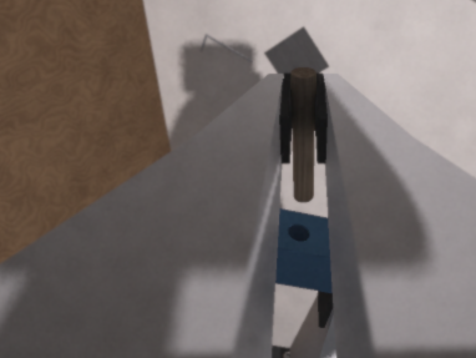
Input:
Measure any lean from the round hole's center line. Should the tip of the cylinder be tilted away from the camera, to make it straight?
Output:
No
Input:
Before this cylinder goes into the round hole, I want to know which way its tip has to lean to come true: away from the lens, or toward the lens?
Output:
Toward the lens
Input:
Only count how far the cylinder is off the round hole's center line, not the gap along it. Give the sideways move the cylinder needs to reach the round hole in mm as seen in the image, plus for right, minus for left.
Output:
+2.4 mm
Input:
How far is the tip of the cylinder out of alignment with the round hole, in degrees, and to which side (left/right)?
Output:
12.8 degrees, right
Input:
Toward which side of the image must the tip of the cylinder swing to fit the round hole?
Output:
Left
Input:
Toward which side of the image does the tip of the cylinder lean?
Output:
Right
